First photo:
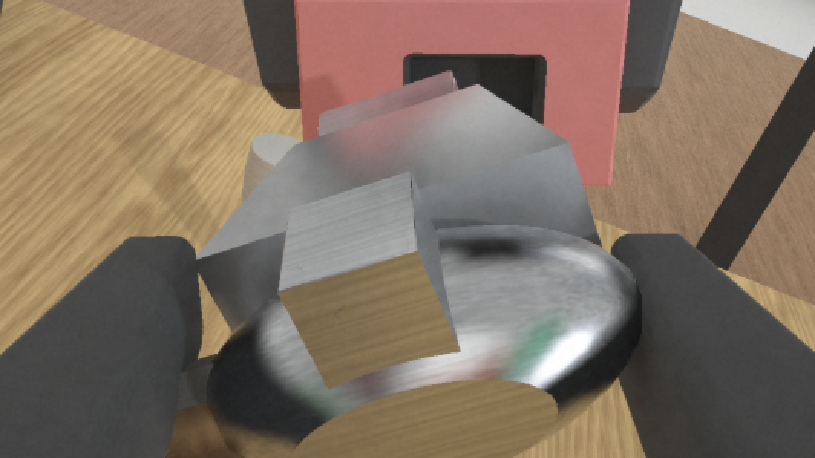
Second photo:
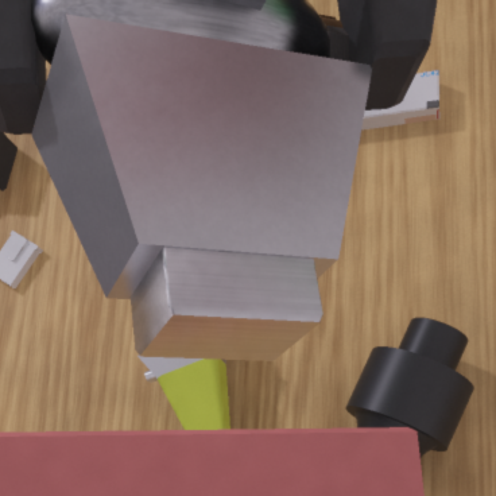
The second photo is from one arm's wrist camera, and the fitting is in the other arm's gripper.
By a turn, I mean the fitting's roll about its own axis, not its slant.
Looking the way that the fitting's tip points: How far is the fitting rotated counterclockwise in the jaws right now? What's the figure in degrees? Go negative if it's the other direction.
19
